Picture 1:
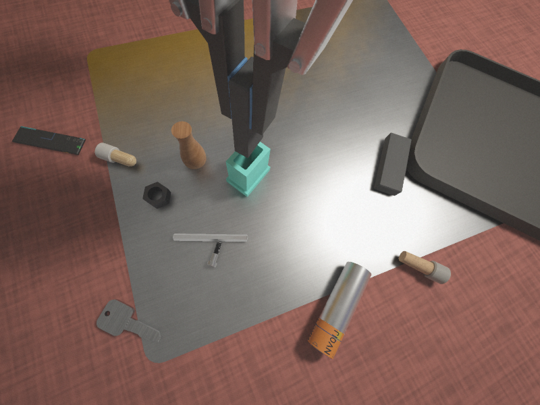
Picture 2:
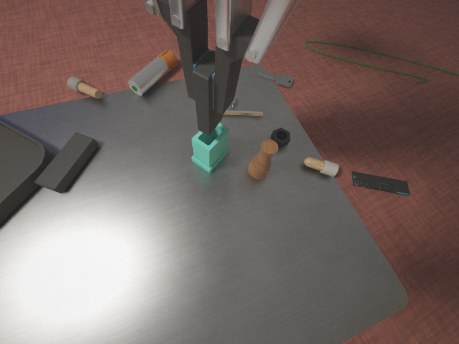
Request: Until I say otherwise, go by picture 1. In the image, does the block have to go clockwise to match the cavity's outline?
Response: Yes.

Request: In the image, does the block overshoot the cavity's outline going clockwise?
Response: No.

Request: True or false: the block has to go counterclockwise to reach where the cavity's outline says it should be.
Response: False.

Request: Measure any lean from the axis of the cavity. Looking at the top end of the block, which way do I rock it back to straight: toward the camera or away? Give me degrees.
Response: Toward the camera, 4°

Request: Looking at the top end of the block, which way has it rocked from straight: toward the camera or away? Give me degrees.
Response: Away from the camera, 4°

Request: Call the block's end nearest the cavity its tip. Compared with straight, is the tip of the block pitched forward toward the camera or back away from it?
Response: The tip is pitched forward toward the camera.
